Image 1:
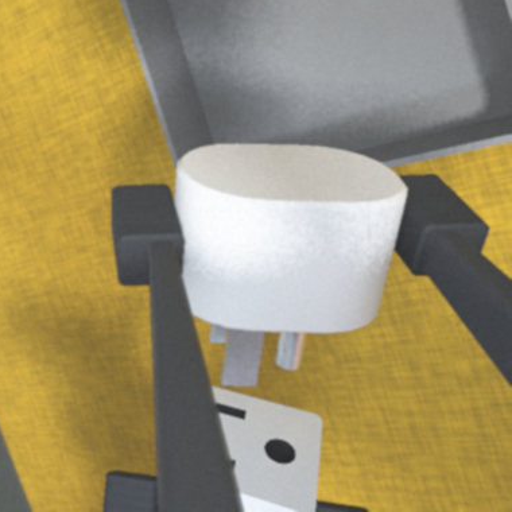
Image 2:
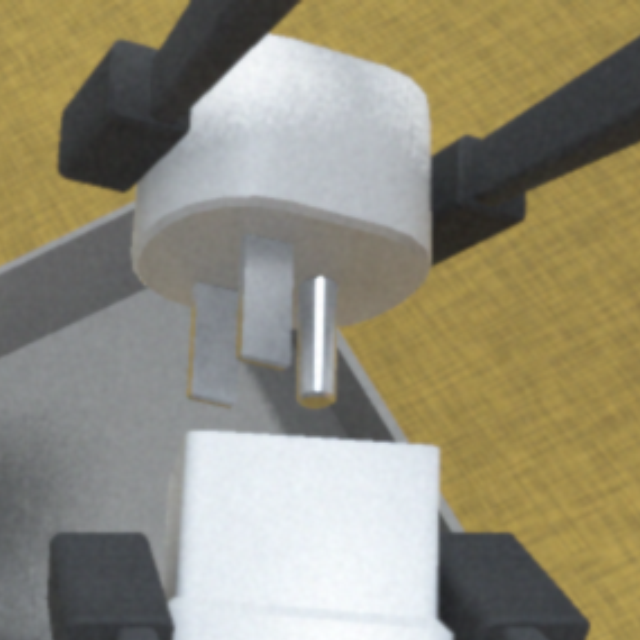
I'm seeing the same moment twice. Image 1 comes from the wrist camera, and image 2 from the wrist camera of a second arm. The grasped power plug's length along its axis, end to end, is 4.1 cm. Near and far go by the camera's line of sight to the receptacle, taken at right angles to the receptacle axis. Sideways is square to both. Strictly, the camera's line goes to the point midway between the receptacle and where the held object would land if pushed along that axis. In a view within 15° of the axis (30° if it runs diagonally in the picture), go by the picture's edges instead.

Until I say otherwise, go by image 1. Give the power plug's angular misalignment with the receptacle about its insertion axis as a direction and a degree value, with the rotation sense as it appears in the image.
anticlockwise 20 deg
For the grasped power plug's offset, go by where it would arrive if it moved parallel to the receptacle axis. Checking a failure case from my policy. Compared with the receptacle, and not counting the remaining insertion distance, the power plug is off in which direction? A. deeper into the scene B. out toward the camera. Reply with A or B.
A
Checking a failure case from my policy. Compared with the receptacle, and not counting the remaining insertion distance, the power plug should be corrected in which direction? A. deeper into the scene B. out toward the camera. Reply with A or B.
B
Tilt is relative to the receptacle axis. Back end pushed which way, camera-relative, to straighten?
Toward the camera.
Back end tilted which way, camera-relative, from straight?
Away from the camera.
